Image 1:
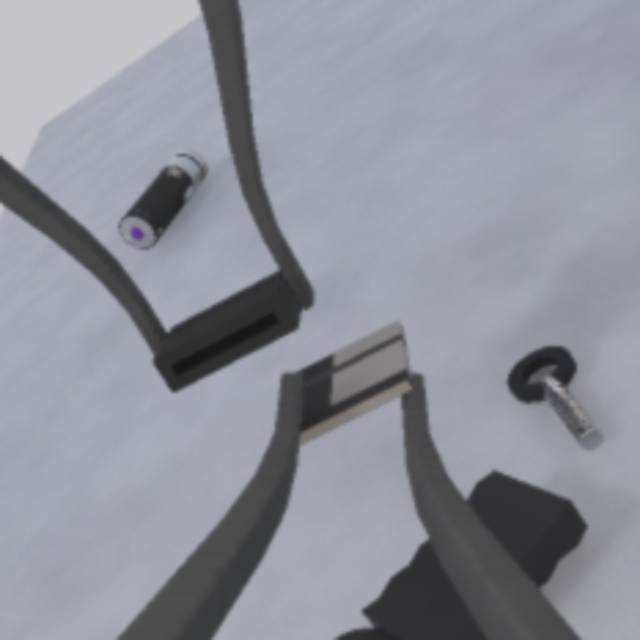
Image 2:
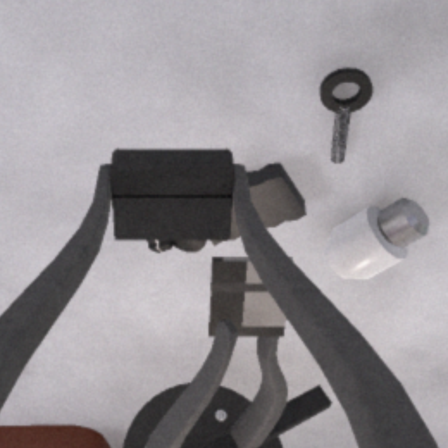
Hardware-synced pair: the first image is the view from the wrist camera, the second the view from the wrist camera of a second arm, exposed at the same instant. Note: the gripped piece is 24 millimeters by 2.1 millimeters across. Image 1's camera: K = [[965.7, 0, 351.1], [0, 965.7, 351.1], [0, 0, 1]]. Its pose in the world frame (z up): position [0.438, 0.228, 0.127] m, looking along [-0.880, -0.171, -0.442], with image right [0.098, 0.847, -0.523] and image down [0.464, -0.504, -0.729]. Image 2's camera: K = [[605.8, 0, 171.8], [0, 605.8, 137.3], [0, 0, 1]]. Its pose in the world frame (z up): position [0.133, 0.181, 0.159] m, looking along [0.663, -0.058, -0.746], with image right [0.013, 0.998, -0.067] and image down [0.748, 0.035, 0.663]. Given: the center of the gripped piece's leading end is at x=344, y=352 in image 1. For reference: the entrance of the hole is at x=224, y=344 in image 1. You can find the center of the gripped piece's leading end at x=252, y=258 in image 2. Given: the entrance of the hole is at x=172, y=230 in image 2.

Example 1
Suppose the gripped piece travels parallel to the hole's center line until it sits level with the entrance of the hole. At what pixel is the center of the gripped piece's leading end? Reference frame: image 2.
x=256, y=211

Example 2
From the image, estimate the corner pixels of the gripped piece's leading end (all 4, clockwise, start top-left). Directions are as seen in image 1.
x=285, y=376, x=398, y=319, x=404, y=328, x=291, y=385

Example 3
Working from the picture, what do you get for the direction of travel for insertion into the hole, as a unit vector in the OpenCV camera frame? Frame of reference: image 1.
[0.00, -0.32, 0.95]

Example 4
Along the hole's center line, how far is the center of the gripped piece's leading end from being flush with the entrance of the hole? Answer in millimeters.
17.6 mm

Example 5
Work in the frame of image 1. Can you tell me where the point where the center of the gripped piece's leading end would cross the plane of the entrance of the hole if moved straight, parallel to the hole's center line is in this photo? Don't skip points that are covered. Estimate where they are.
x=345, y=325

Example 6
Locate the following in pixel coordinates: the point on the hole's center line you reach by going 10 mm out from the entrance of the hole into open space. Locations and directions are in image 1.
x=218, y=360

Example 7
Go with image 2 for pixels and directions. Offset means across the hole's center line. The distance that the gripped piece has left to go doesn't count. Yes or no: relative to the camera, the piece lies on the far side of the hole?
Yes

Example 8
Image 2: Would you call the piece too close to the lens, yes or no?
No

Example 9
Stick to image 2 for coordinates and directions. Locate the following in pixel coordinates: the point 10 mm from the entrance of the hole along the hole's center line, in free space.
x=172, y=258

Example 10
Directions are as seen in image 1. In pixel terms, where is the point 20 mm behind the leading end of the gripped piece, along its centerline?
x=343, y=390

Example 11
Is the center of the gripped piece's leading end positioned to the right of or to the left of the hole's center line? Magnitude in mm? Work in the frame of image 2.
22.9 mm right

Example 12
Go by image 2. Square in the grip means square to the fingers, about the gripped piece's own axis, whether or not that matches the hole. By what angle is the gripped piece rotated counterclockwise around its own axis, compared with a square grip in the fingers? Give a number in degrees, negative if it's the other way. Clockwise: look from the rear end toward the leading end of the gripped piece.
28.7

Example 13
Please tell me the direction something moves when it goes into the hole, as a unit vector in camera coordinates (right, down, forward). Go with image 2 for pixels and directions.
[0.00, -0.86, -0.51]
